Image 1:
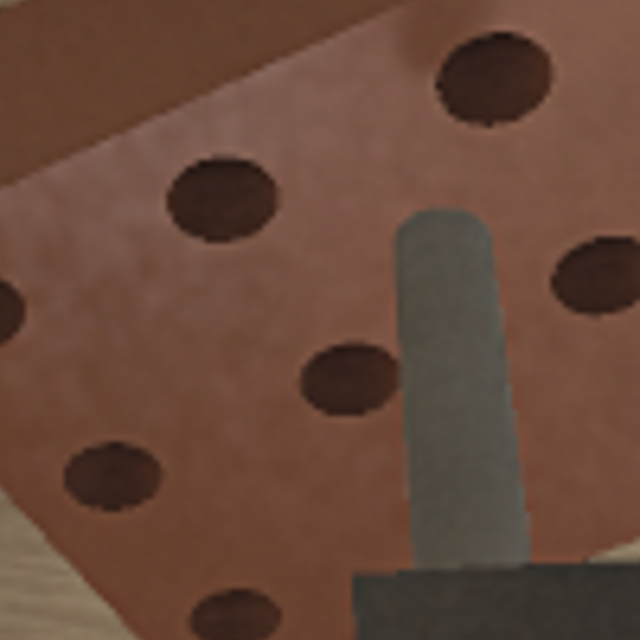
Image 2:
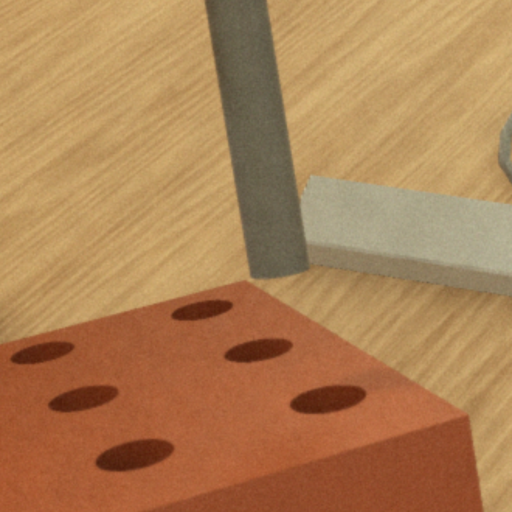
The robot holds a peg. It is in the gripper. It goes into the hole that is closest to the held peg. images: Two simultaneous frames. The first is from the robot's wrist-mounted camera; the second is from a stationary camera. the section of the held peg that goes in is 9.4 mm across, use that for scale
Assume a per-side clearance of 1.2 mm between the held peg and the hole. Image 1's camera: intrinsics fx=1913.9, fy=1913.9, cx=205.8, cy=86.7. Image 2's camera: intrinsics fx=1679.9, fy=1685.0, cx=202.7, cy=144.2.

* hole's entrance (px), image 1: (494, 80)
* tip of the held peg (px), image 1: (442, 244)
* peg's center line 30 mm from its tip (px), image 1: (465, 488)
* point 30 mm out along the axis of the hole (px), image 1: (553, 282)
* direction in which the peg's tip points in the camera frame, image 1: [0.04, -0.60, 0.80]
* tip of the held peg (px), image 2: (280, 272)
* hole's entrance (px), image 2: (328, 399)
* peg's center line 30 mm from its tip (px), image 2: (248, 81)
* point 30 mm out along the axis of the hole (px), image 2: (295, 209)
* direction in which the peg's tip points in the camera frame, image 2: [0.17, 0.98, 0.10]
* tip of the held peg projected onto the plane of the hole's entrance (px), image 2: (299, 384)
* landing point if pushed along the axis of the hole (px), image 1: (414, 124)
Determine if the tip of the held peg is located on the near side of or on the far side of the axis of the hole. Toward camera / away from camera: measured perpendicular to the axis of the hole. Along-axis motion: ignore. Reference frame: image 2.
far side
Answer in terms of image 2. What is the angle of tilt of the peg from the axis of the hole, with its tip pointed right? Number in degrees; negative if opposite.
0
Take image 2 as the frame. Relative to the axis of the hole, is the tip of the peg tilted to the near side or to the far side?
near side
